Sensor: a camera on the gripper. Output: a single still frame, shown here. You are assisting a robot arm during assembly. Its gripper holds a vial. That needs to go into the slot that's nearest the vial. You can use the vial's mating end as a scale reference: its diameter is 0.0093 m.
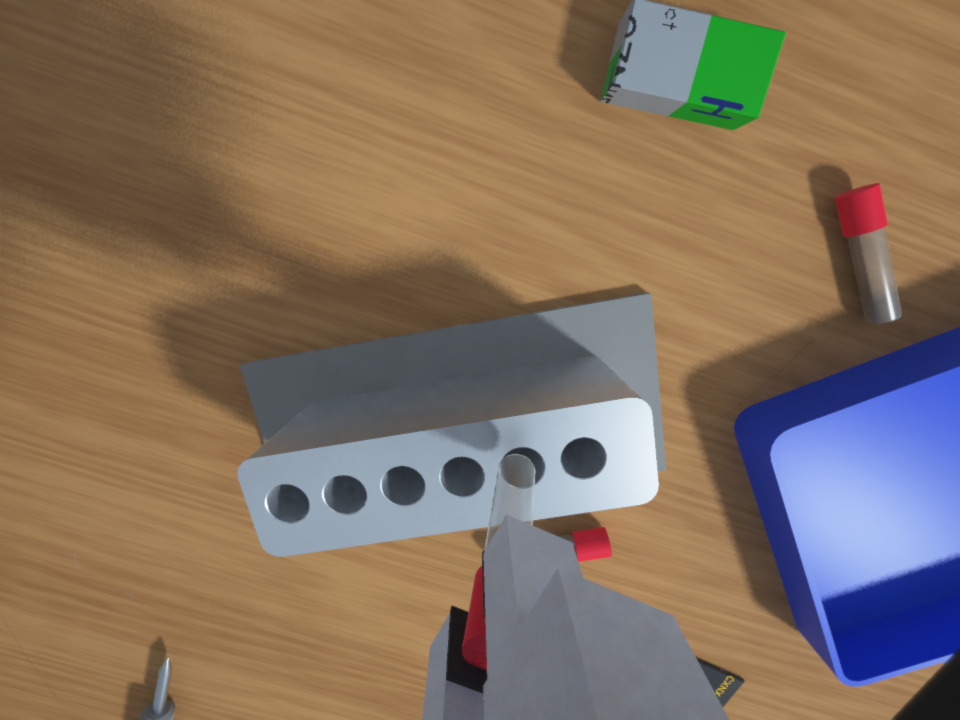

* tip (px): (516,467)
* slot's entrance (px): (522,468)
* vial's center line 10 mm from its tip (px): (513,496)
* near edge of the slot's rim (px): (519,447)
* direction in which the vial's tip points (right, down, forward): [0.15, -0.45, 0.88]
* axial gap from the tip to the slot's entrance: 7.6 mm
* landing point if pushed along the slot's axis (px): (514,453)
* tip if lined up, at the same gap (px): (524,482)

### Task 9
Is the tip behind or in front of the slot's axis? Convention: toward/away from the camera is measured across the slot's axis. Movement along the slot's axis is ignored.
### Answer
in front

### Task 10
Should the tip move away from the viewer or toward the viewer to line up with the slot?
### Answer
away

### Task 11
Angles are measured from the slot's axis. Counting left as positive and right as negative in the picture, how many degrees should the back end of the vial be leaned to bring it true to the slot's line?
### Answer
-10°

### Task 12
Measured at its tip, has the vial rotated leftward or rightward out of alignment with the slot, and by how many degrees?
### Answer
Rightward, 10°

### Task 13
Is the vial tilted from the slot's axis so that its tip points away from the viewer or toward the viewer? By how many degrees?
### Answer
toward, 12 deg

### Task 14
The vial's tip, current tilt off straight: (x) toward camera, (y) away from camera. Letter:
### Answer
x
